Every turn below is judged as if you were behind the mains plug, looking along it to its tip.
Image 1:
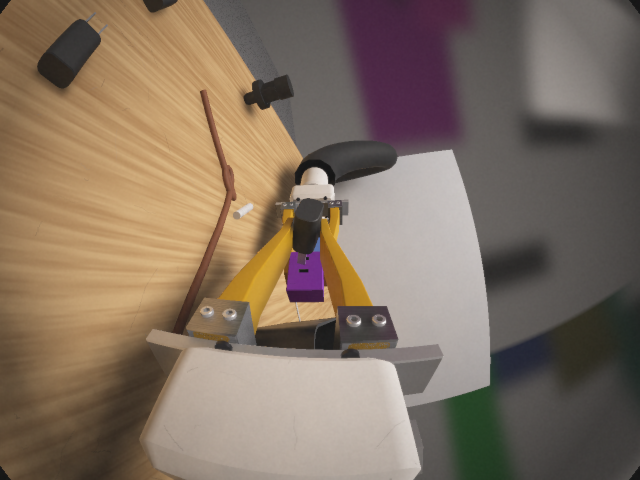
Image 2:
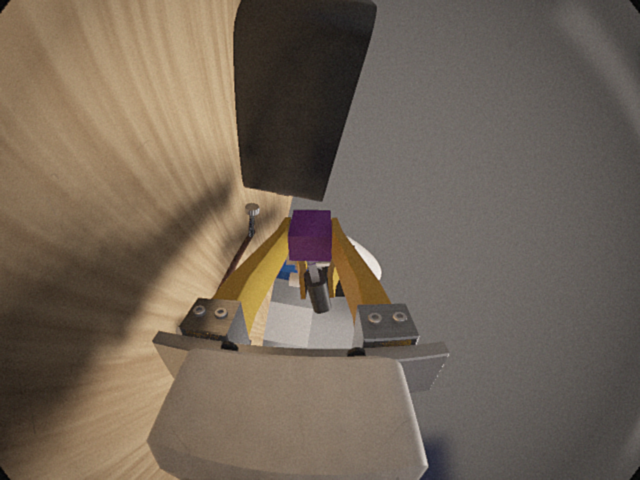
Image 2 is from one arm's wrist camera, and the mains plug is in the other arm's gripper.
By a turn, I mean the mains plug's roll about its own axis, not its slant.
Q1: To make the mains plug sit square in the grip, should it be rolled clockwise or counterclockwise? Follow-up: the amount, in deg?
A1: counterclockwise, 13.8°

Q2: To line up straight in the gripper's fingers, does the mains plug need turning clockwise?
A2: no
